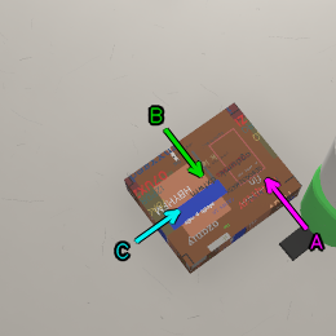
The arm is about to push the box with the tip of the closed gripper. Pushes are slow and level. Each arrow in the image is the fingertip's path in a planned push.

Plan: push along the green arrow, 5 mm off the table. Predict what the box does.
It slides along with almost no turn.
